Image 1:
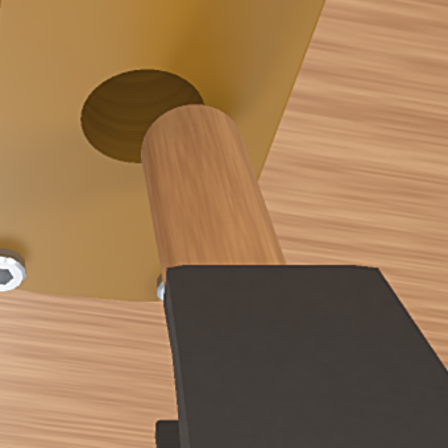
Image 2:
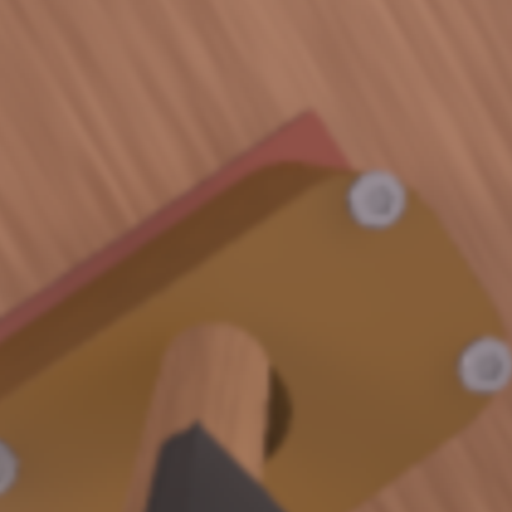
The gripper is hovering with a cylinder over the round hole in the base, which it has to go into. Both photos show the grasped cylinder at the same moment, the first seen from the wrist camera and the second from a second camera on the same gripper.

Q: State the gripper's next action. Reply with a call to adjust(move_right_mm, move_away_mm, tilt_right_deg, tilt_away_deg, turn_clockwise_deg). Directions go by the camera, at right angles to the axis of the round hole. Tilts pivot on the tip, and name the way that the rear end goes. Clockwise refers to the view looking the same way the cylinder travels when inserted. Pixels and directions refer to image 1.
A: adjust(-5.4, -3.4, -3, 18, 0)
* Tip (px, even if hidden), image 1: (191, 147)
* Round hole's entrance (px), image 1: (142, 117)
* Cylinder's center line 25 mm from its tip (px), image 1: (217, 249)
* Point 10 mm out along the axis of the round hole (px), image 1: (148, 175)
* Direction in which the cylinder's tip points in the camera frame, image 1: [0.00, -0.49, 0.87]
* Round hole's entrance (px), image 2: (229, 413)
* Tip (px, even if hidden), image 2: (216, 368)
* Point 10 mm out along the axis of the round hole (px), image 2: (245, 432)
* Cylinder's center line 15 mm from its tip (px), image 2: (207, 421)
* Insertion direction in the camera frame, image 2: [-0.27, 0.08, 0.96]
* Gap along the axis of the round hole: 2.6 mm
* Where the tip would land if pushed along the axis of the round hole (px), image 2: (212, 364)
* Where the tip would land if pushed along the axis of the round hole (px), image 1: (189, 133)

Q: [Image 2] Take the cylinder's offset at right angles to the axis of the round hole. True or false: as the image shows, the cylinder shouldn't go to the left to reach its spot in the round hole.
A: True

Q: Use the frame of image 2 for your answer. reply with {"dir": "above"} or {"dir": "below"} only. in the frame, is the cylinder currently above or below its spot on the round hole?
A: {"dir": "above"}
